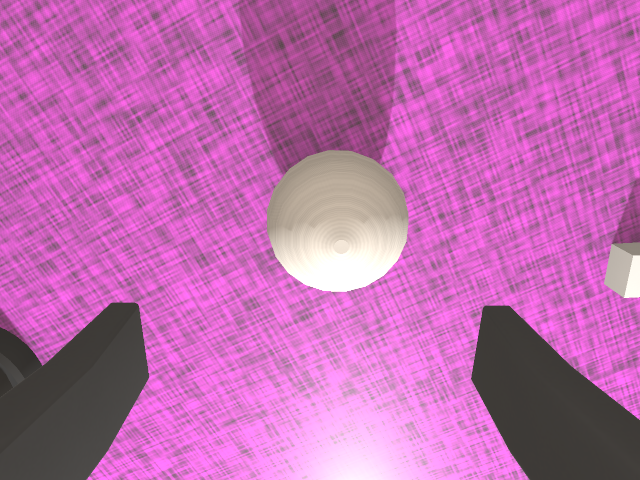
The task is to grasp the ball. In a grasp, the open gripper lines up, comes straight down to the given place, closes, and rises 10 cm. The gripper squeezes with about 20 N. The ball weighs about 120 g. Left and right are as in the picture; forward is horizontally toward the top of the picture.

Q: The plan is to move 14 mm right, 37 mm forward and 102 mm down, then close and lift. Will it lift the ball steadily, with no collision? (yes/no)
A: no

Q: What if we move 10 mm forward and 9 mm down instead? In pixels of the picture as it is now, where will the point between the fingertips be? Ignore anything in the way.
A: (311, 292)

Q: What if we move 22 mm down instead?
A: (312, 302)

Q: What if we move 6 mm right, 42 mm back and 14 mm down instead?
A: (330, 431)

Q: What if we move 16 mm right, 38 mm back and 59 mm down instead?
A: (351, 341)
